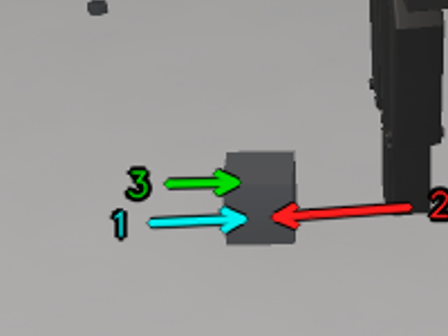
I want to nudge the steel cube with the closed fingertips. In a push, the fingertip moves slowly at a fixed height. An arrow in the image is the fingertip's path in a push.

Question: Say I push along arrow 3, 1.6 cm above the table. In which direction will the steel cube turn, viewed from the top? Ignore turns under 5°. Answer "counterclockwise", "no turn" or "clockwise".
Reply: clockwise
